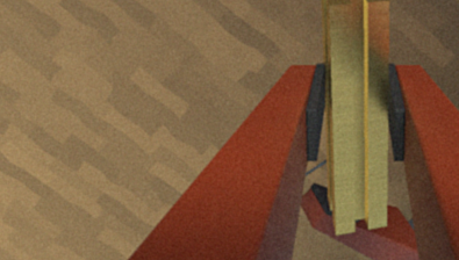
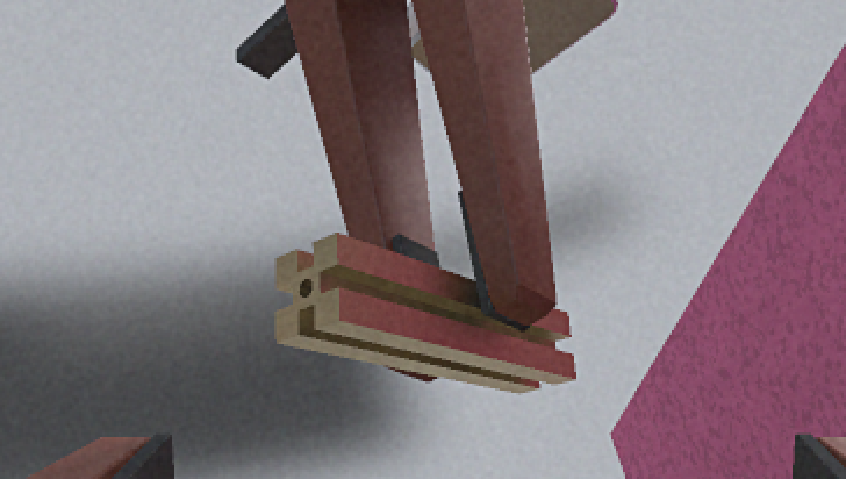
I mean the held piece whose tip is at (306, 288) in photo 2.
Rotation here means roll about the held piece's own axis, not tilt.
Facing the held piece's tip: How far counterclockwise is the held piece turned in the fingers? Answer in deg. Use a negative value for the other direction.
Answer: -12
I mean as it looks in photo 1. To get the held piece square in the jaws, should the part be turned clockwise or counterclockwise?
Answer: clockwise
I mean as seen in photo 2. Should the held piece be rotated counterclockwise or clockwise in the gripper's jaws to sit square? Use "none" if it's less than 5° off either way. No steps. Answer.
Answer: counterclockwise
